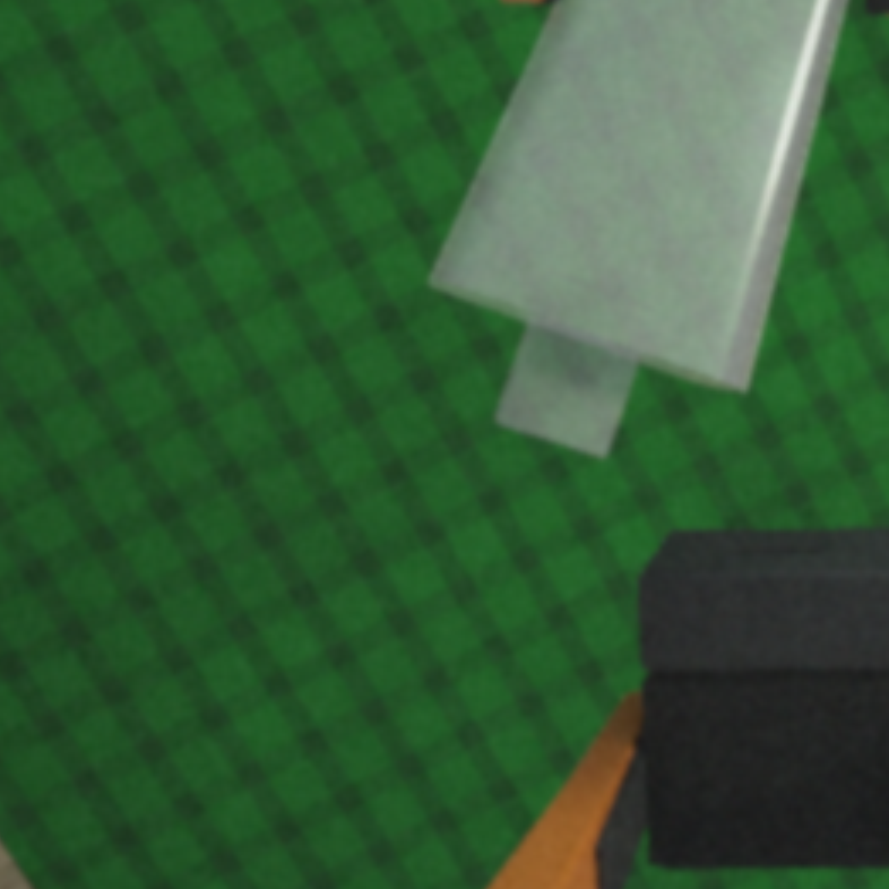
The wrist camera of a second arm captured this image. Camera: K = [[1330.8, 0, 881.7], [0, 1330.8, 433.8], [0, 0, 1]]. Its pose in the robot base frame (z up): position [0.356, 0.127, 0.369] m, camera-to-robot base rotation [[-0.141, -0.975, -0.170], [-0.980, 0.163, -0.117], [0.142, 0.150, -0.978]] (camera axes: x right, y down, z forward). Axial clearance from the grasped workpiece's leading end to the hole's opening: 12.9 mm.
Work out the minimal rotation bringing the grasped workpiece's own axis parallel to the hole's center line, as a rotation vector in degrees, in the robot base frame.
[-1, -9, 21]
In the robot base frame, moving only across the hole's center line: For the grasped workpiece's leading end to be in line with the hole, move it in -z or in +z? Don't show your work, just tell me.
-z
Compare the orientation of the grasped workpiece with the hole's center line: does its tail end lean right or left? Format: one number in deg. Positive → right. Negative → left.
21
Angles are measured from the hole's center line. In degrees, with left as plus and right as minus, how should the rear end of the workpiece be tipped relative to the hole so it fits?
+21°
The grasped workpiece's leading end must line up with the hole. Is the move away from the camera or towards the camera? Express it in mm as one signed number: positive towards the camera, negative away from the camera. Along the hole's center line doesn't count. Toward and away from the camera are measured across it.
-22.5
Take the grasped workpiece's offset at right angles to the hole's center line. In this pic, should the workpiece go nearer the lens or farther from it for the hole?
Farther
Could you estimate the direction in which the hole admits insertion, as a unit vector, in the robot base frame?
[-0.99, 0.13, 0.00]
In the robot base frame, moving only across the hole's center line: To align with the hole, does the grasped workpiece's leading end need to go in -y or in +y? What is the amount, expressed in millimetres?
14.6 mm -y
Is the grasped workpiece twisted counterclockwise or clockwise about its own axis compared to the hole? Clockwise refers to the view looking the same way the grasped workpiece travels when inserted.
counterclockwise
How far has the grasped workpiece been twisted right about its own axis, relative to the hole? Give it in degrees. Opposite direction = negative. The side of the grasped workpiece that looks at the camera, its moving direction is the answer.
19
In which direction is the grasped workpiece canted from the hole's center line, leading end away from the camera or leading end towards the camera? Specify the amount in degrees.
9 degrees towards
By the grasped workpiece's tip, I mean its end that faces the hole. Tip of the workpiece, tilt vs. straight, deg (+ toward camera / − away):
9°
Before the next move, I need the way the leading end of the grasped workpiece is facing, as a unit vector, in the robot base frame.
[-0.87, 0.47, 0.15]
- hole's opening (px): x=778, y=548
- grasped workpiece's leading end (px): x=550, y=440
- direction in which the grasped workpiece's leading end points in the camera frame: [-0.32, 0.95, -0.06]
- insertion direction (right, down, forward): [0.01, 0.99, 0.16]
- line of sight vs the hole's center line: 76 degrees
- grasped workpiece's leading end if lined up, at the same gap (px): x=774, y=387
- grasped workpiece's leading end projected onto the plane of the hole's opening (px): x=560, y=648
